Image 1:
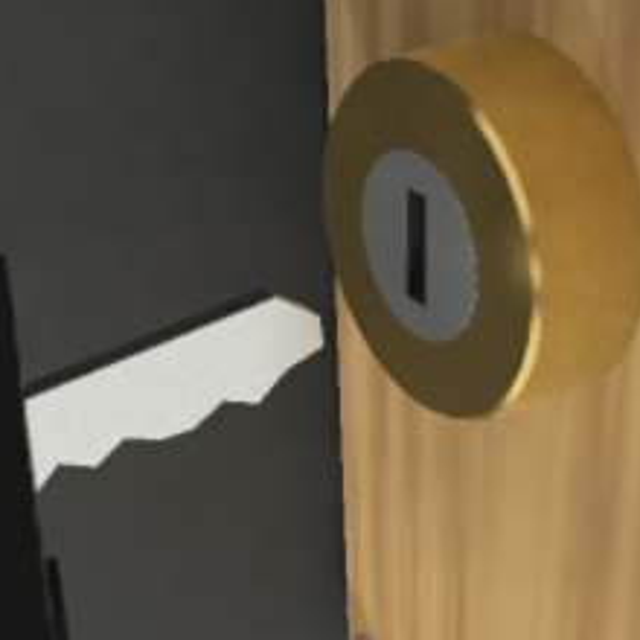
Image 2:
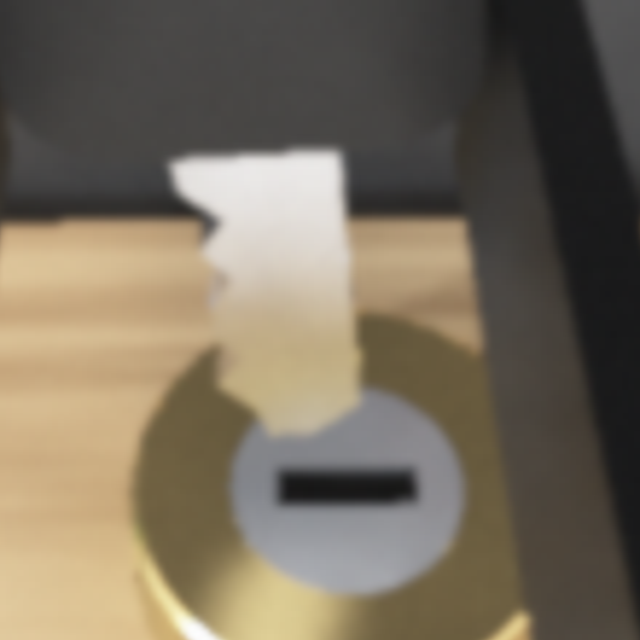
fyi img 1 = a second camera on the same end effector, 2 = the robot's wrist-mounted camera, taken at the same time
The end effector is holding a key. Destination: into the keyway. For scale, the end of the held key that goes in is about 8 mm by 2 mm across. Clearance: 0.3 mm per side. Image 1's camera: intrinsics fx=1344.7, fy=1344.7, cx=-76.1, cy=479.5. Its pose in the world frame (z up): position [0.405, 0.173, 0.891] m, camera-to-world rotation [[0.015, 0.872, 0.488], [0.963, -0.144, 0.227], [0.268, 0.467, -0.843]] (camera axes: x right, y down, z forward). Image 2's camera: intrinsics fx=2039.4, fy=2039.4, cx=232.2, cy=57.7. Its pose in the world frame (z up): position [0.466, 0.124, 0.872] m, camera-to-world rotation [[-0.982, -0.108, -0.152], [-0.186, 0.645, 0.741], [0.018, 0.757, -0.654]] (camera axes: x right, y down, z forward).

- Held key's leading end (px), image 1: [314, 325]
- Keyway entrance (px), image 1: [415, 247]
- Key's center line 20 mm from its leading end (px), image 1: [58, 431]
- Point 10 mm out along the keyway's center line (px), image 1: [288, 287]
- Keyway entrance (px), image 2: [346, 486]
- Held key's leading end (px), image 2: [291, 418]
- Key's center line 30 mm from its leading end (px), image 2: [244, 84]
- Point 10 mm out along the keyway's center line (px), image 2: [354, 399]
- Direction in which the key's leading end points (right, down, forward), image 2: [0.09, 0.65, 0.76]
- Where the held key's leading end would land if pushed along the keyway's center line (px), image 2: [288, 489]
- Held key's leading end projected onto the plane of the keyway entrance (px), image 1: [417, 293]

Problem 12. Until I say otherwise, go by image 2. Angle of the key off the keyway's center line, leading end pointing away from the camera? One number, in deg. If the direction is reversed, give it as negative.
1

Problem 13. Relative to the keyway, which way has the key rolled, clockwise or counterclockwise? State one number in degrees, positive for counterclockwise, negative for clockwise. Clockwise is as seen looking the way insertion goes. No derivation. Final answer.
-1

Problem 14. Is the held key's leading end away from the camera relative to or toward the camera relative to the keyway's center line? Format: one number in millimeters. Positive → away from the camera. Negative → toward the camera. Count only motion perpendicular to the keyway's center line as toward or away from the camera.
-0.5

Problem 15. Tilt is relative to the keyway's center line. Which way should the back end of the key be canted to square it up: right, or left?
It should be canted right.
